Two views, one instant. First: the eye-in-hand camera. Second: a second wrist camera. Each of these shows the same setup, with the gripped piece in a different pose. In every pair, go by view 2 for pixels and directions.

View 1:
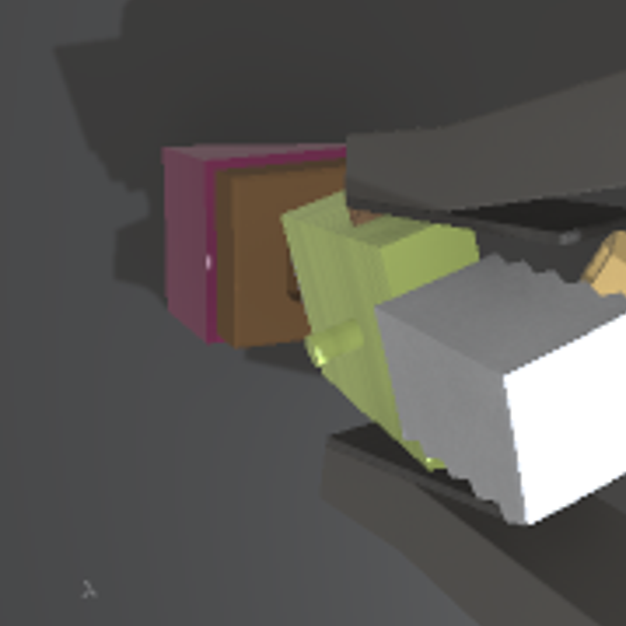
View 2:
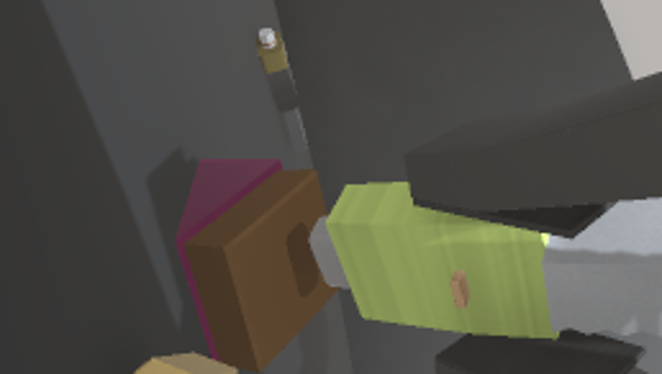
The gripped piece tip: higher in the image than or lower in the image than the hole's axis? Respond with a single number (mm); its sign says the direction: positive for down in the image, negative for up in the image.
-2.2
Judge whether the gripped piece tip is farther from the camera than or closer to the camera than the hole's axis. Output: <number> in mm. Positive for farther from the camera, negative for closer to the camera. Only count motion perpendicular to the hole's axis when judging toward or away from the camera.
-0.6
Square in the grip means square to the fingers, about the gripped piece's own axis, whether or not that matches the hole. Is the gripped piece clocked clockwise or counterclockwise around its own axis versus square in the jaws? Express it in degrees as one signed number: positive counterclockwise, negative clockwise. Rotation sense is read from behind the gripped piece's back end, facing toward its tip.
18
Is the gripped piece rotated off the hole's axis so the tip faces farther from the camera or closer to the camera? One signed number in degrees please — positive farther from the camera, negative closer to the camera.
-3
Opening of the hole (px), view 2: (303, 260)
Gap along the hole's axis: 5.8 mm

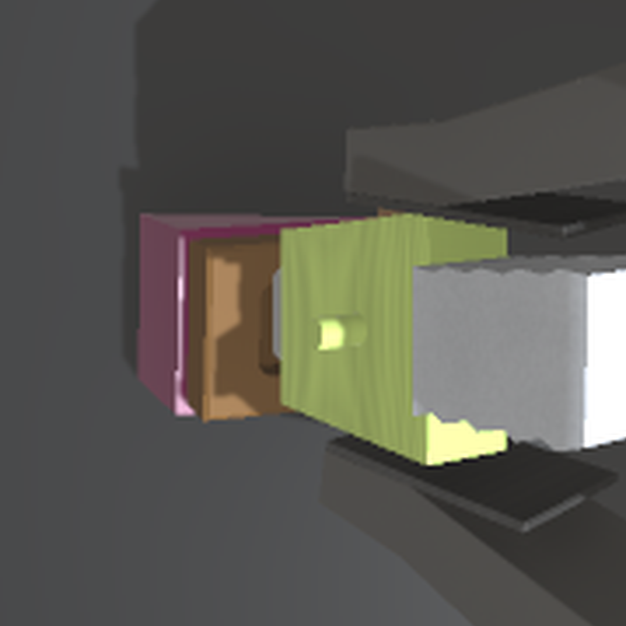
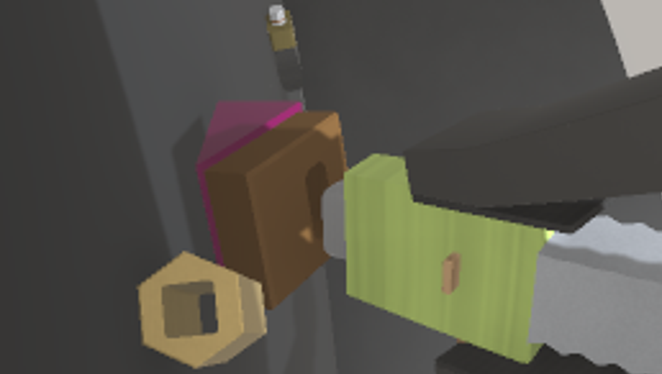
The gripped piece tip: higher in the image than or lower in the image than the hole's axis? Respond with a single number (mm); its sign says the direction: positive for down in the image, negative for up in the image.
3.3
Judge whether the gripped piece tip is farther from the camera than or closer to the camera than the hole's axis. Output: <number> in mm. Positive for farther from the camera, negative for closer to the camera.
1.2
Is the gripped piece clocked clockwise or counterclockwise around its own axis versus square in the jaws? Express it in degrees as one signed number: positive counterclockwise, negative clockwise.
-1
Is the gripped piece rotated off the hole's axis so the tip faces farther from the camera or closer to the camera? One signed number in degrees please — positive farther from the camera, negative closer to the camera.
2
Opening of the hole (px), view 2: (320, 200)
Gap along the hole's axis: 3.0 mm

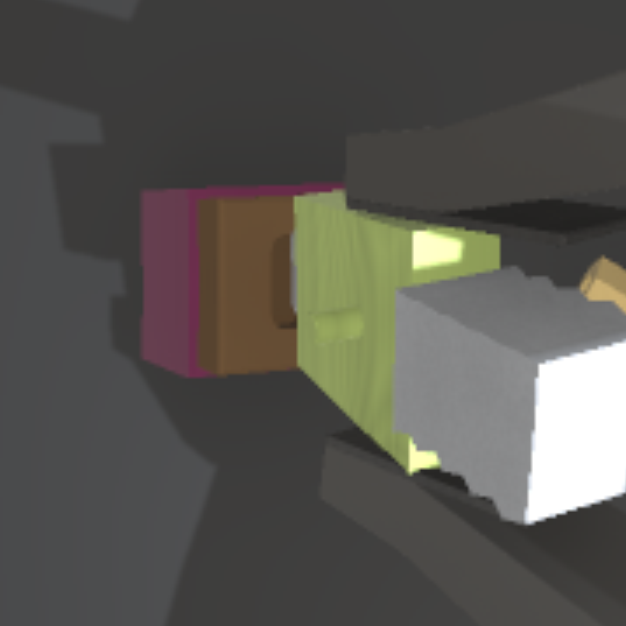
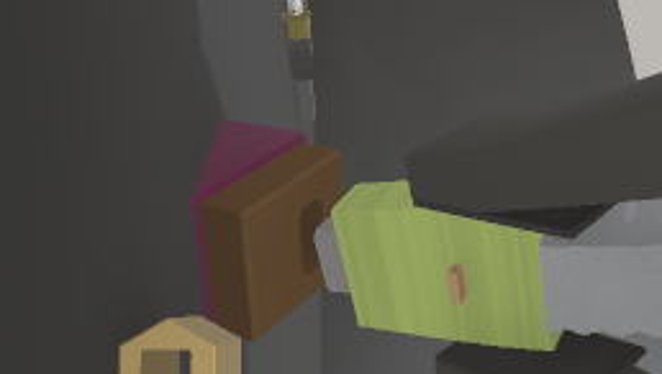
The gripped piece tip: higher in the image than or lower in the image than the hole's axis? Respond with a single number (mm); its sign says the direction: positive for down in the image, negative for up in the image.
2.6
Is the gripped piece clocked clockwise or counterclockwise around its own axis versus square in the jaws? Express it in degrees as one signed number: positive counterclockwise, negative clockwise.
5
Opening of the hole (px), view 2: (312, 237)
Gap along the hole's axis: 5.0 mm

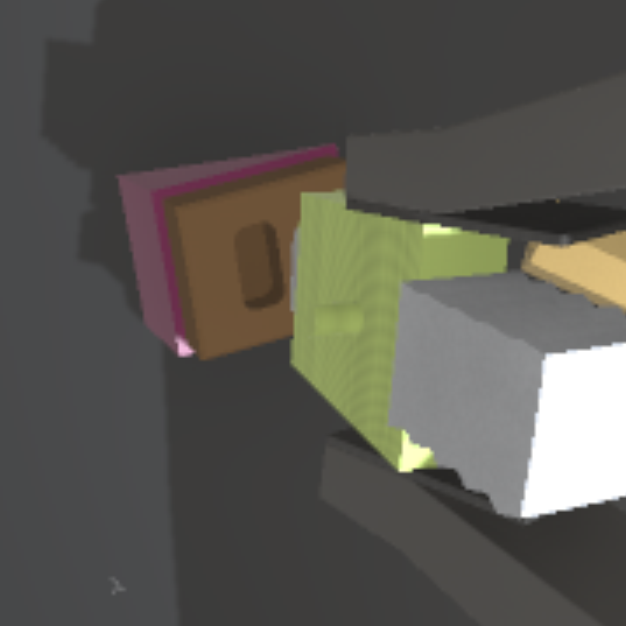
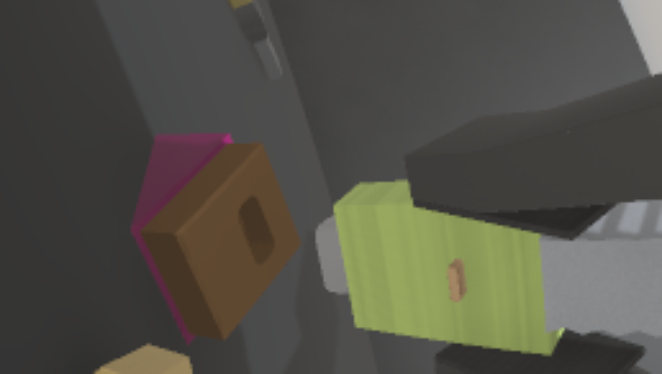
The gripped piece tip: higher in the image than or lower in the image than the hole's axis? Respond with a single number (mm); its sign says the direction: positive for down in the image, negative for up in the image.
4.3
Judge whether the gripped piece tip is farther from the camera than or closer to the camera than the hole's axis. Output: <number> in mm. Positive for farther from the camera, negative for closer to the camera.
-0.3
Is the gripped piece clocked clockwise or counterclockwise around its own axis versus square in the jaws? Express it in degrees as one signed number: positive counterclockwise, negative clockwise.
0
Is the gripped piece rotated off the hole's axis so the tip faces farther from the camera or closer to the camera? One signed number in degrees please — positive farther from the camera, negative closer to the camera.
0
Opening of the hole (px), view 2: (256, 230)
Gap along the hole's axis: 19.8 mm

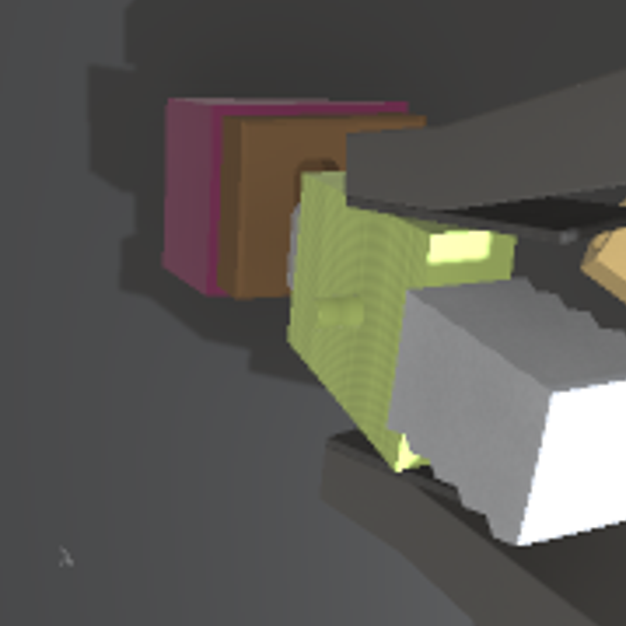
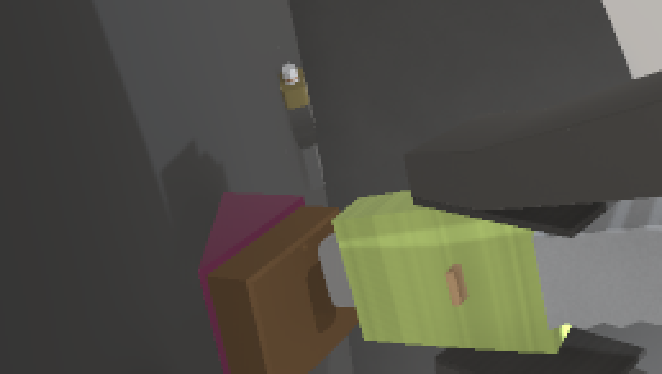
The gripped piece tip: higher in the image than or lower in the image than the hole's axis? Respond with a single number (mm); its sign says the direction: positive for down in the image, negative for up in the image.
-5.9
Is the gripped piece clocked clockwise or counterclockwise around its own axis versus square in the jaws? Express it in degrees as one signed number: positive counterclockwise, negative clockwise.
0
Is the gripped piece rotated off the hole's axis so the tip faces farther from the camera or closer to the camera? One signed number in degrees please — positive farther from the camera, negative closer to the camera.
3
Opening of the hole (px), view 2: (322, 296)
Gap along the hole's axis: 3.1 mm
